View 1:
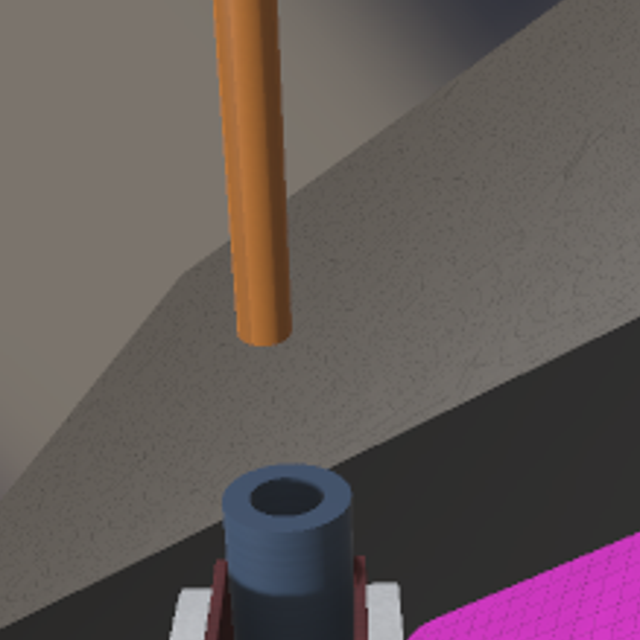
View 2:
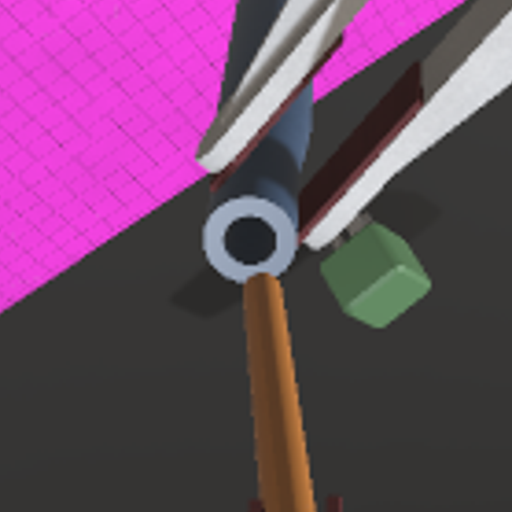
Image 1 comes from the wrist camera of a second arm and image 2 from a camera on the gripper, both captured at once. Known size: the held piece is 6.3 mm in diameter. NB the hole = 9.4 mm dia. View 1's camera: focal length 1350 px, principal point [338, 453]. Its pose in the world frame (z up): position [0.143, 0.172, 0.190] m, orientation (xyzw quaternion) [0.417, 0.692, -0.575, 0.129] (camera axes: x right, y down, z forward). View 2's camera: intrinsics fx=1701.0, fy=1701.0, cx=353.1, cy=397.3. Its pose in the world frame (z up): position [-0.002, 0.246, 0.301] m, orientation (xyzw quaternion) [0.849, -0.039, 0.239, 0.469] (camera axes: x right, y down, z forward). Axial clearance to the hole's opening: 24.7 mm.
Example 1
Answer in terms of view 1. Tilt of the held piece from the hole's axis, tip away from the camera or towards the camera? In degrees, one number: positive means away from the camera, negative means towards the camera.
8.3

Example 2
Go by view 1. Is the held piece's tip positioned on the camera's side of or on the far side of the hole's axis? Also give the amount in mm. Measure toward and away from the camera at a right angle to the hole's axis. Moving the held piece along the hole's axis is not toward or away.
Camera's side, 3.4 mm

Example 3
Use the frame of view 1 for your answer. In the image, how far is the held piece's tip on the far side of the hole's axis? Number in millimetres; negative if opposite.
-3.4
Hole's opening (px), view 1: [286, 496]
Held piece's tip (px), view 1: [264, 331]
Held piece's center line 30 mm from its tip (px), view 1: [250, 82]
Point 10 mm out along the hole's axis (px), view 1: [282, 427]
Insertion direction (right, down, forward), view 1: [0.03, 0.86, 0.50]
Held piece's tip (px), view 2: [261, 290]
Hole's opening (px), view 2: [250, 240]
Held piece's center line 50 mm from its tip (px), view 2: [275, 407]
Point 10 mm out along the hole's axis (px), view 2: [247, 264]
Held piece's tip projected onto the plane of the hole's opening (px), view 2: [267, 230]
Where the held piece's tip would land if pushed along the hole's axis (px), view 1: [276, 511]

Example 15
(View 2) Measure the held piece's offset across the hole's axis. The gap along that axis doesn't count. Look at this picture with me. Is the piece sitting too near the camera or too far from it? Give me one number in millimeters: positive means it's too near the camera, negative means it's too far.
+2.3 mm
